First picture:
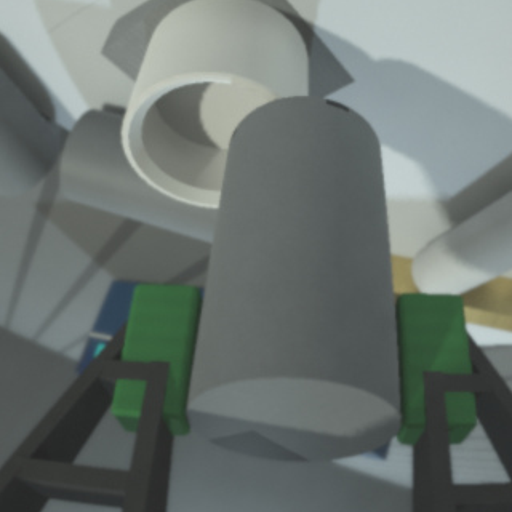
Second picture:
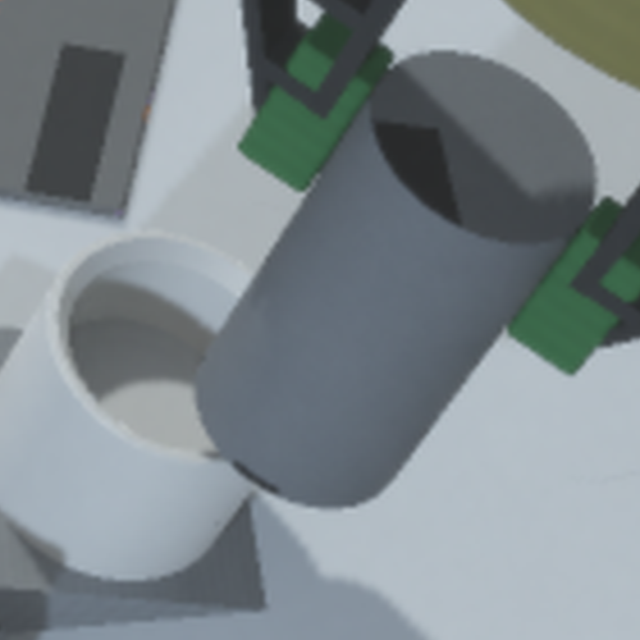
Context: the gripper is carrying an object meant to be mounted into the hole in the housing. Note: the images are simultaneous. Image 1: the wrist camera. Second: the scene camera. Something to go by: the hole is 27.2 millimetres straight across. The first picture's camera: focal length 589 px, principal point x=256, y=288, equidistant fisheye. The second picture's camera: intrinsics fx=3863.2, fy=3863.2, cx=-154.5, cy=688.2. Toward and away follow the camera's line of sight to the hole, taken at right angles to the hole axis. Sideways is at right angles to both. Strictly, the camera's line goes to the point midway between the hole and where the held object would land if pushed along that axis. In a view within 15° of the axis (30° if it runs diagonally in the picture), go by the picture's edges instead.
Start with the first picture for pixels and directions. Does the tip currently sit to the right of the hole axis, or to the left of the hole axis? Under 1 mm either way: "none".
right

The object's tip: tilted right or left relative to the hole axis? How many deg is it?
right, 1°

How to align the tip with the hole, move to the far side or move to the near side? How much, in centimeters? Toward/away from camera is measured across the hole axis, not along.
far side, 0.13 cm

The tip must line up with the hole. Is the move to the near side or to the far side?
far side

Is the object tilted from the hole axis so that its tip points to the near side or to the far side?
far side

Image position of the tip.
x=304, y=158

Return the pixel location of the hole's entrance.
x=213, y=148

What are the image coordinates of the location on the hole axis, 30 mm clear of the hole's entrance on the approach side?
x=193, y=289

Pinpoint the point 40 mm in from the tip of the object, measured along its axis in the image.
x=296, y=360

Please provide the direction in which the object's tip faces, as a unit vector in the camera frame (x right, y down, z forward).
[0.08, -0.81, 0.58]

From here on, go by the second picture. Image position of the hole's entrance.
x=181, y=345

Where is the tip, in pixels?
x=299, y=415

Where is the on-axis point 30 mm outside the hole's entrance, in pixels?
x=280, y=195

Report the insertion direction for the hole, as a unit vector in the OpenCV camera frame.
[-0.30, 0.49, 0.82]

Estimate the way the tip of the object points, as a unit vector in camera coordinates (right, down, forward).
[-0.31, 0.53, 0.79]

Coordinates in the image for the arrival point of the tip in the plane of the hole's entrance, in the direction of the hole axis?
x=293, y=424

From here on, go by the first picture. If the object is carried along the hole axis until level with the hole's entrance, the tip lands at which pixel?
x=304, y=150

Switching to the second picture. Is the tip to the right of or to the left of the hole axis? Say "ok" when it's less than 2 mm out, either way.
right

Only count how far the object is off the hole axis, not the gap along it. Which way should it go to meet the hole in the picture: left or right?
Left
